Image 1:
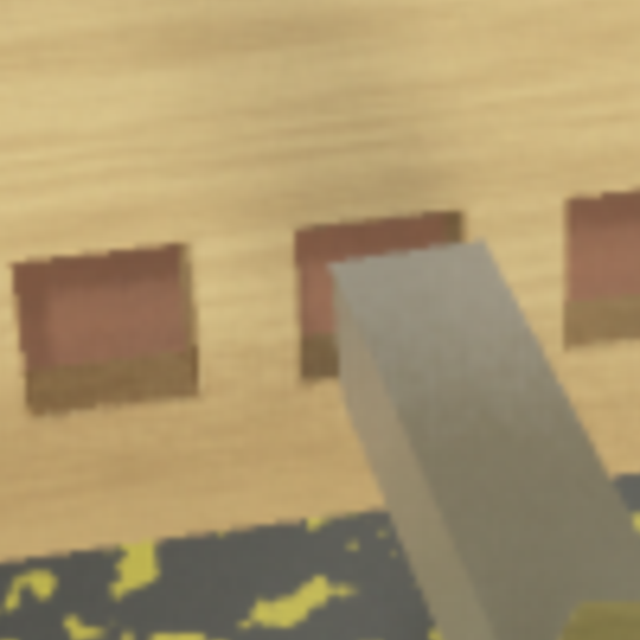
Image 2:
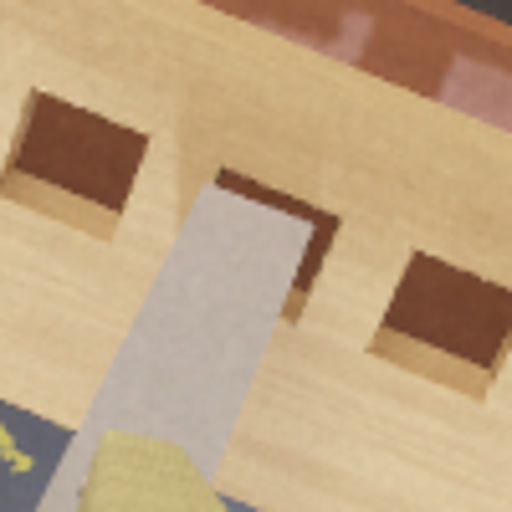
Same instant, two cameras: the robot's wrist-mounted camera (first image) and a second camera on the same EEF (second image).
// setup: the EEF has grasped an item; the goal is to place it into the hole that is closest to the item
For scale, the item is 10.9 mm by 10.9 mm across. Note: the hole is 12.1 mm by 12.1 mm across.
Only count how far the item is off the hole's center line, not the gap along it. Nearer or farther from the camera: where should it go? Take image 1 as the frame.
nearer
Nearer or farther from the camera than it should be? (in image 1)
farther
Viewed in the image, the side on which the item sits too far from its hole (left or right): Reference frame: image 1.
Right
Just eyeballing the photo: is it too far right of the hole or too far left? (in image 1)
It's too far right.
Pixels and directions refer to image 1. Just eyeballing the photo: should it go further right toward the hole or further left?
It should go further left.
